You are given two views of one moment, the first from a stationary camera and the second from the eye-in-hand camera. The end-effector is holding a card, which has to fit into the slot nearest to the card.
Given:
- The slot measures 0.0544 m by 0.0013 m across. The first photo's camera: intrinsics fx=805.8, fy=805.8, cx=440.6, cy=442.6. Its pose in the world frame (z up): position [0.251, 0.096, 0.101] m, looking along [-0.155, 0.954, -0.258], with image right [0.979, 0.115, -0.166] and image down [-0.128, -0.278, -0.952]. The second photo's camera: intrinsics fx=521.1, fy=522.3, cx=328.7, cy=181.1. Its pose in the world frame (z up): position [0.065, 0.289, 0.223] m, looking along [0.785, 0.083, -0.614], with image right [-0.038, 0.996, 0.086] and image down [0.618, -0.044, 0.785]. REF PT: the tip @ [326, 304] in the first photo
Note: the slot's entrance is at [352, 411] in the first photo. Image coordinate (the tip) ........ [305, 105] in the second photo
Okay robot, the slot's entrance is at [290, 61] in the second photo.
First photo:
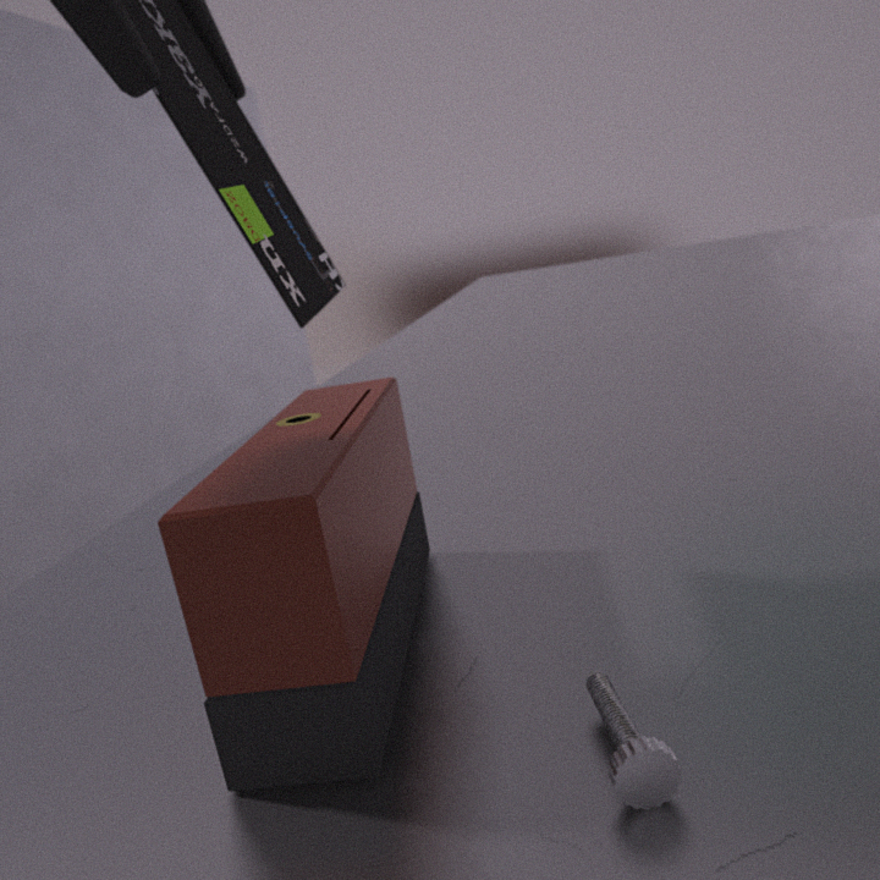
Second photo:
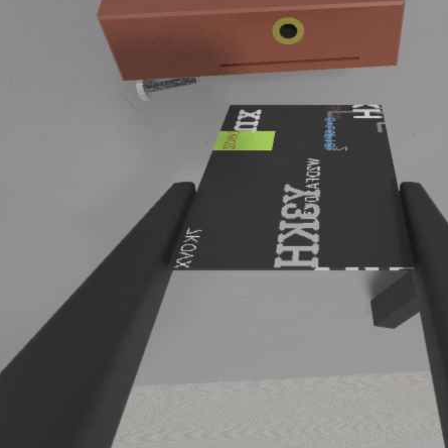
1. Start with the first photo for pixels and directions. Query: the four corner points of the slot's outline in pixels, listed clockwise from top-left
[366, 390], [371, 389], [333, 438], [328, 439]
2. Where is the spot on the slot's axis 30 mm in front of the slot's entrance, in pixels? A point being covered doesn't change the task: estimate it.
[328, 294]
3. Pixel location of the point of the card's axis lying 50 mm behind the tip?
[214, 119]
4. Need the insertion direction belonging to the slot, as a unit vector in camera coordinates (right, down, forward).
[0.17, 0.95, 0.26]
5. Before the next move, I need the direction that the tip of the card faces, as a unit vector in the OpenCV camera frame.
[0.49, 0.83, 0.28]
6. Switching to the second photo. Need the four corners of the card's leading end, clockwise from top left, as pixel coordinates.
[234, 104], [377, 104], [377, 107], [234, 107]
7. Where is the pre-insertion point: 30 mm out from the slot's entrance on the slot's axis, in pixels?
[293, 116]
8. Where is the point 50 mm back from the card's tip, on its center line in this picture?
[298, 181]
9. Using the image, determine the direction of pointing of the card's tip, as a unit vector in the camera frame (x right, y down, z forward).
[0.00, -0.54, 0.84]
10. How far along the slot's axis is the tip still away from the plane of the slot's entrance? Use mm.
27.4 mm
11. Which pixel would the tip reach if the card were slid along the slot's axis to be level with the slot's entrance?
[301, 56]
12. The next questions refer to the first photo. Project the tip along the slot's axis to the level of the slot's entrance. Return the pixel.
[347, 408]
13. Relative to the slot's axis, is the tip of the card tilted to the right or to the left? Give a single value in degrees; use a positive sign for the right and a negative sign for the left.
20
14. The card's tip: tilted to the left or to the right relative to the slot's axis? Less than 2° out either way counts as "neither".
Right
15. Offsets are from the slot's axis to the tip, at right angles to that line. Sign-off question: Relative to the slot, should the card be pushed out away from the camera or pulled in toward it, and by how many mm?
In toward the camera, 4.8 mm
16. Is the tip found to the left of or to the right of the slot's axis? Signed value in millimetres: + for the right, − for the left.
-1.1
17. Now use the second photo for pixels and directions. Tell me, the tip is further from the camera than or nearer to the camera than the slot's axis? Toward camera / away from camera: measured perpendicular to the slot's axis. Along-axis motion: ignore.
Nearer
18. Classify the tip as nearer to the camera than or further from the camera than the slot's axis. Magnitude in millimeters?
Nearer, 2.1 mm
